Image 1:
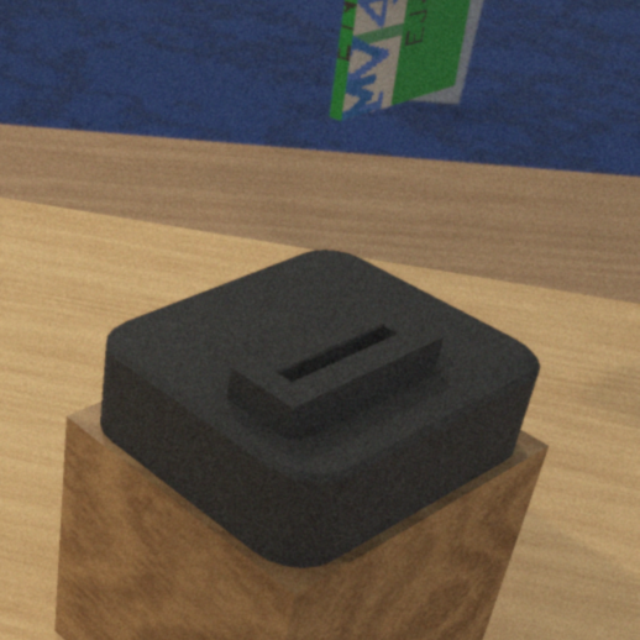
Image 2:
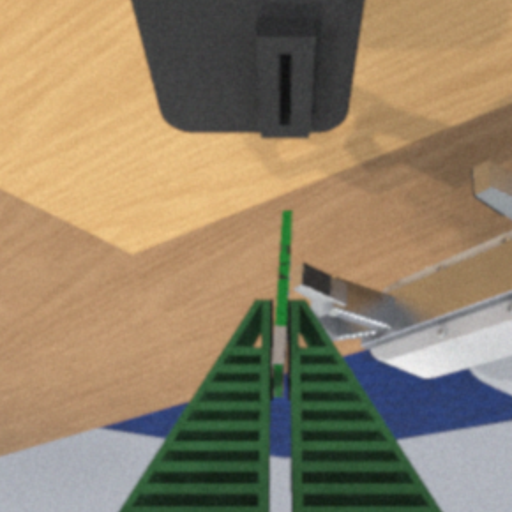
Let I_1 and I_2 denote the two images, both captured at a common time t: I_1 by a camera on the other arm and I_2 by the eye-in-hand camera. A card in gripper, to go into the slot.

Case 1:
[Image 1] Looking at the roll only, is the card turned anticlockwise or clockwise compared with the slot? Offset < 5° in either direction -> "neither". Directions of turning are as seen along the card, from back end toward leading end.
neither
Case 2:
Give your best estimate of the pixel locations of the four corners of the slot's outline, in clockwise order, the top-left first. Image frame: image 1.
(278, 372), (384, 324), (398, 332), (292, 380)
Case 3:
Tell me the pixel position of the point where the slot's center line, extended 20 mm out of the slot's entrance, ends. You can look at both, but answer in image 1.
(363, 237)
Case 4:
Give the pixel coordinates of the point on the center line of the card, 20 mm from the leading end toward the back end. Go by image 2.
(281, 324)
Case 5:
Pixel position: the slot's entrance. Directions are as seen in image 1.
(339, 351)
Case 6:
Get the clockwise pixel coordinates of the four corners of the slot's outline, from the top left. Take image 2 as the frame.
(279, 54), (292, 54), (290, 126), (279, 126)
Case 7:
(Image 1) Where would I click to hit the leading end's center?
(394, 101)
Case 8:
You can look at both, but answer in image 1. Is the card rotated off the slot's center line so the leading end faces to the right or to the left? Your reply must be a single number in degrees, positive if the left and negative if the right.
-2.7
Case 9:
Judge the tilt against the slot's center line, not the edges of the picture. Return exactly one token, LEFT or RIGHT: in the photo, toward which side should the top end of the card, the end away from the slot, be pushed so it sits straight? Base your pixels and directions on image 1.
RIGHT
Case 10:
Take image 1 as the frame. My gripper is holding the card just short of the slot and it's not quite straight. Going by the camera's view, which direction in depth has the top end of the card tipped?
Away from the camera
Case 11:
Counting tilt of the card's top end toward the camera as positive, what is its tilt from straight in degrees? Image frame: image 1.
-1.9°
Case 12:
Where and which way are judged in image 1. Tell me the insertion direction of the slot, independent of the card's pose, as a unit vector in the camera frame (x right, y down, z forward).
[-0.03, 0.81, 0.58]
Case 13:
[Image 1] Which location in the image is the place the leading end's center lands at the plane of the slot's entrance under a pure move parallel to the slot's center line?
(342, 351)
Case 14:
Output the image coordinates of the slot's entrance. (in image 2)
(285, 93)
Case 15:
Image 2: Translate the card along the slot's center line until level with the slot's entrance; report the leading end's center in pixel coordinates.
(286, 92)
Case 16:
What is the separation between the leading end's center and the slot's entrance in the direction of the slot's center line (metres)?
0.041
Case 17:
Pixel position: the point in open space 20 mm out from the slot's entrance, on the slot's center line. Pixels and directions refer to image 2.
(285, 160)
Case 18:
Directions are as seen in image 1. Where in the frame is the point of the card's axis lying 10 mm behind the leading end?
(405, 28)
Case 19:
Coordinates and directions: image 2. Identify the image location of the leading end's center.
(286, 239)
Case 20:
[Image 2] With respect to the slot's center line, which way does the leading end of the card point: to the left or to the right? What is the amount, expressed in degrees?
3.3° right
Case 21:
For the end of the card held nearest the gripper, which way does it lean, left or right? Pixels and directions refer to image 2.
left
